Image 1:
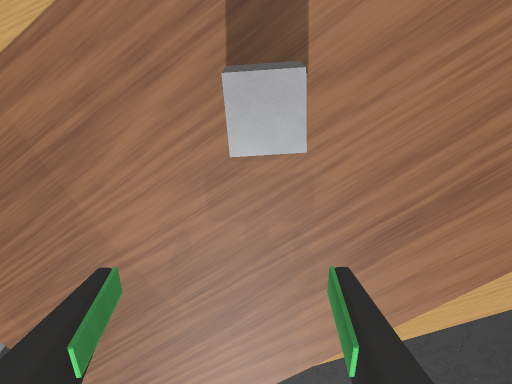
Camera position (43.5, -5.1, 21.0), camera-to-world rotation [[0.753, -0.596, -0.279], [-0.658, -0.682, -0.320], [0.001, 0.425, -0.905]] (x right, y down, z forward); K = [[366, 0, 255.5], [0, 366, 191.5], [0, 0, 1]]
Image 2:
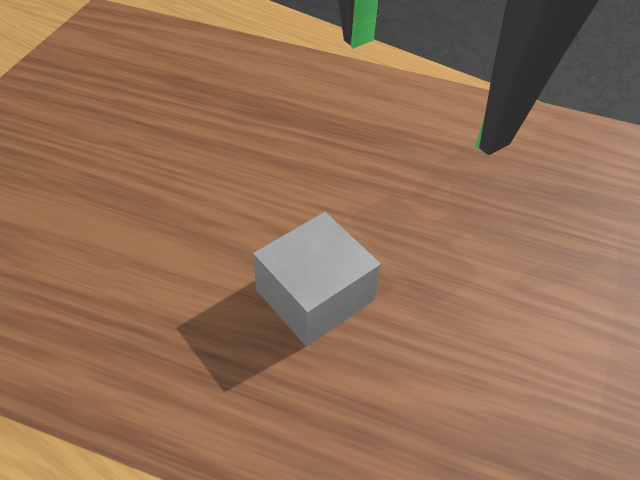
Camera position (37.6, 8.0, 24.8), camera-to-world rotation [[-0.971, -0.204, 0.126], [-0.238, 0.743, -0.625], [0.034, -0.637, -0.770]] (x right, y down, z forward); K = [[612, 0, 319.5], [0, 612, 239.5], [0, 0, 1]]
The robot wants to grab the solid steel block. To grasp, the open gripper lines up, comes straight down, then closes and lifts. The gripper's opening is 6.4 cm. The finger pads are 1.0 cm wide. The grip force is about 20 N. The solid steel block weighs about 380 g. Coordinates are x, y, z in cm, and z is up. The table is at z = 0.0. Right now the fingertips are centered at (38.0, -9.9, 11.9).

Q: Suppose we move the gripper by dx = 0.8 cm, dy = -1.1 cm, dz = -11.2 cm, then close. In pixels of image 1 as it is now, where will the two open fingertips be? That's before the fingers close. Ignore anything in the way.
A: (207, 161) and (316, 161)

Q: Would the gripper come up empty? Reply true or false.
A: true

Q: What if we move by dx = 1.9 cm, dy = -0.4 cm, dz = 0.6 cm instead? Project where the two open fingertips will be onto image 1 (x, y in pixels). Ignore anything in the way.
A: (167, 264) and (394, 264)

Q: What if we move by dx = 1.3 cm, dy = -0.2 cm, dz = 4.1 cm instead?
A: (100, 382) and (420, 381)
